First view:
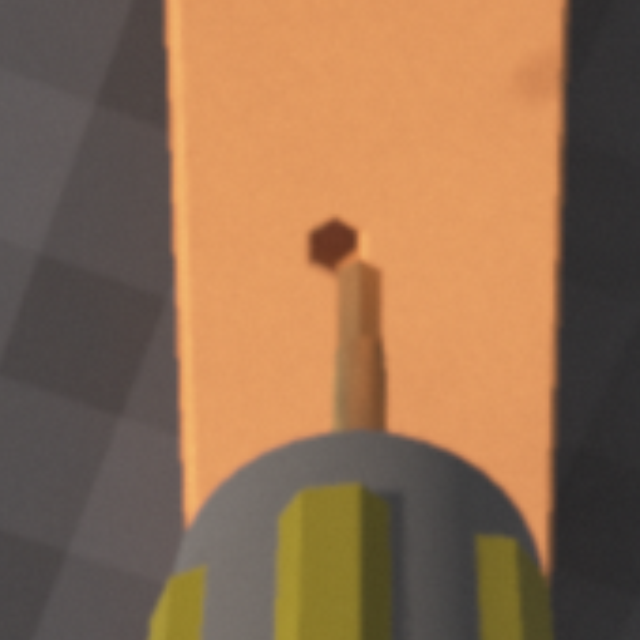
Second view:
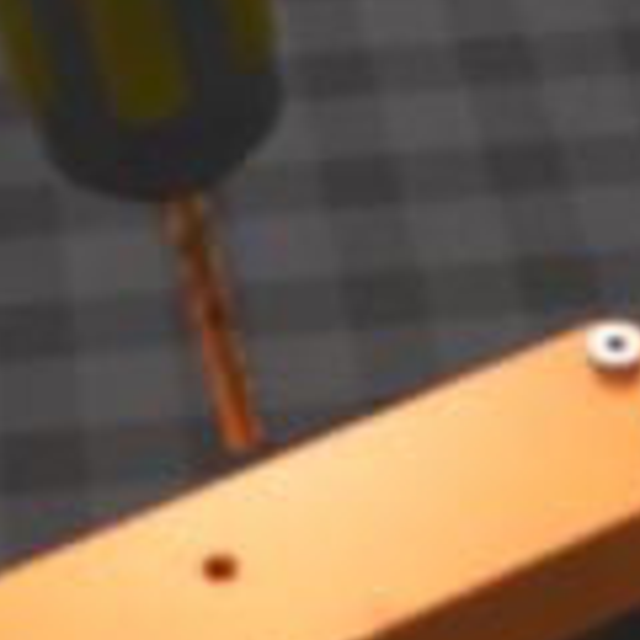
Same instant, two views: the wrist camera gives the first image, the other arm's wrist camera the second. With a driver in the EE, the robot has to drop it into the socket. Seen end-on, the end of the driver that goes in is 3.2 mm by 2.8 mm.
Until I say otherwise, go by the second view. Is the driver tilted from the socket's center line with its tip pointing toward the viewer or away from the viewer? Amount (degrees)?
toward, 1 degree
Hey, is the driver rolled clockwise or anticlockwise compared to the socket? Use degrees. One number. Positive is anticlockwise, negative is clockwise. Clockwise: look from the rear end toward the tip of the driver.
0
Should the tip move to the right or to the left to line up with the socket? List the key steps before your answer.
Tip at (245, 441), socket at (220, 568)
Gap along the axis ≈ 15.5 mm
Pushed straight in, it lands at (252, 556)
Its miss has a component of 32.3 px to the right
Scale that way ≈ 10.06 px/mm
Offset = 32.3 / 10.06 = 3.2 mm
Answer: left
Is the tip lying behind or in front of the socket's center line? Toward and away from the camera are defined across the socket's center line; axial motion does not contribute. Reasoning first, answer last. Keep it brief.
The second view: tip at (245, 441), socket at (220, 568)
The first view: tip at (359, 280), socket at (336, 247)
Let g be the gap along the axis, d the offset away from the second view's camera, and s the offset to the right in the second view
s ≈ 3.2 mm
In the second view it looks 11.3 mm out along the axis: 0.67 g + 0.74 d - 0.01 s = 11.3
In the first view it looks 2.2 mm out along the axis: 0.35 g - 0.58 d - 0.74 s = 2.2
Solving: g = 15.4 mm, d = 1.4 mm
Answer: behind
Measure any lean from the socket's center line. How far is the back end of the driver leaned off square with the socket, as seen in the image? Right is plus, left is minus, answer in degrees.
-8°
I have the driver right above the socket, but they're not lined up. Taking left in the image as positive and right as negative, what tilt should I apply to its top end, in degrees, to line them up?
-8°
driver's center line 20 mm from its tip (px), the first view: (359, 446)
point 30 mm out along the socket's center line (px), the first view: (376, 425)
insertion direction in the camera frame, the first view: [-0.09, -0.53, 0.84]
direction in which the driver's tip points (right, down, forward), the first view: [0.00, -0.63, 0.77]
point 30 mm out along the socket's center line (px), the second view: (202, 331)
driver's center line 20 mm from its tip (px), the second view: (201, 268)
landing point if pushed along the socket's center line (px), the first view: (339, 196)
